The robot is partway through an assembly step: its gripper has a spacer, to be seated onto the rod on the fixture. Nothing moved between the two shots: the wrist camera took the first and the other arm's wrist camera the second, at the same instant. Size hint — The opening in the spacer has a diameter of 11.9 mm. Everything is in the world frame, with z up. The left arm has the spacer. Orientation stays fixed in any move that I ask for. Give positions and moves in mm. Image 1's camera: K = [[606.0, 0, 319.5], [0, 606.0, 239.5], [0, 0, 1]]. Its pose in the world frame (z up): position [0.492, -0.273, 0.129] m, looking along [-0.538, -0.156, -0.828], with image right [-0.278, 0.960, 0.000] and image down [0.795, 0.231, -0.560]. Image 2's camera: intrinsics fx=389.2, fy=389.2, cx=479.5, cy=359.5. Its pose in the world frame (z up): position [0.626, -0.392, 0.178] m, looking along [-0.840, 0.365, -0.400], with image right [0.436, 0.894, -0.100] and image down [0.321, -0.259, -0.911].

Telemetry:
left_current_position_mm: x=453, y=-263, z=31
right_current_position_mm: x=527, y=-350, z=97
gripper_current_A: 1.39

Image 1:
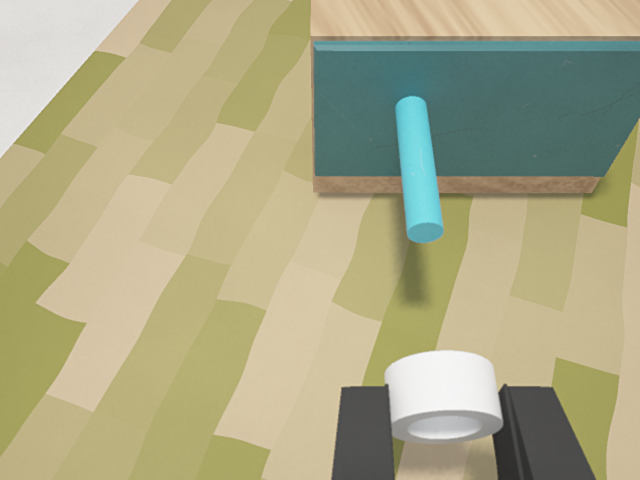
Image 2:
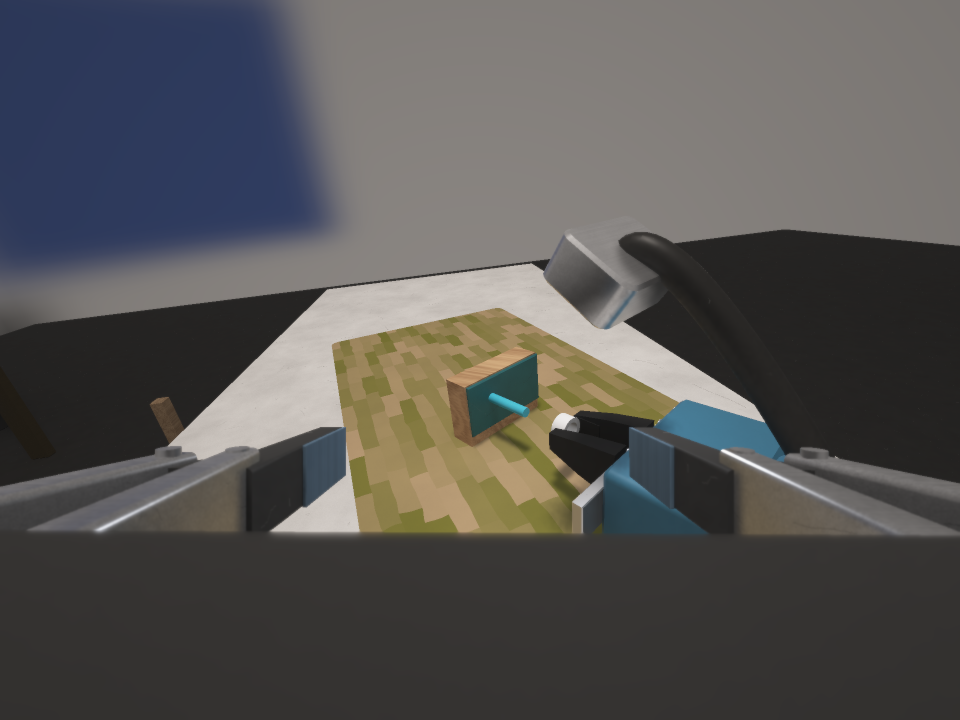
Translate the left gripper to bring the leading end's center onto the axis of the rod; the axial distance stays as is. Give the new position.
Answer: x=453, y=-262, z=29
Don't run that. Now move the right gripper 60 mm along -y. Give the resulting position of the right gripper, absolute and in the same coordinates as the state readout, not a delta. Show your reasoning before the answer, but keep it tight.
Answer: Now at x=527, y=-350, z=97
Move by x=0, y=-60, z=0
x: 527 + 0 = 527
y: -350 - 60 = -410
z: 97 + 0 = 97
Answer: x=527, y=-410, z=97
